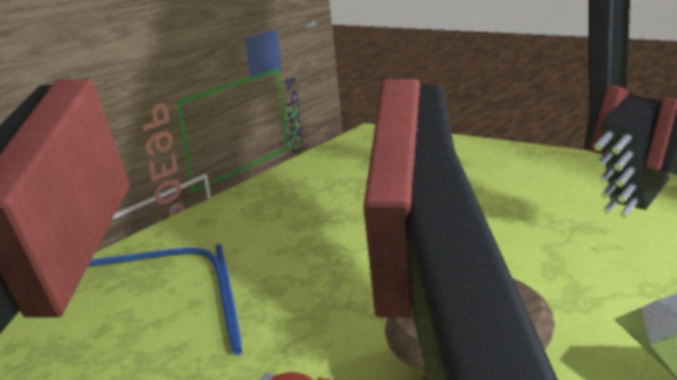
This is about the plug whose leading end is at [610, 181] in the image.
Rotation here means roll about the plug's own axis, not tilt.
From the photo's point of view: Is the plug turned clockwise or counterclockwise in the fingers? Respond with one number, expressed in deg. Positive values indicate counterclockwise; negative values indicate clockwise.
6
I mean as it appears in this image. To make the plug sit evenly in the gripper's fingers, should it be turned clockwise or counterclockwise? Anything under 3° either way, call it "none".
Clockwise
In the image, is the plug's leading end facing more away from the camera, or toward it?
Toward
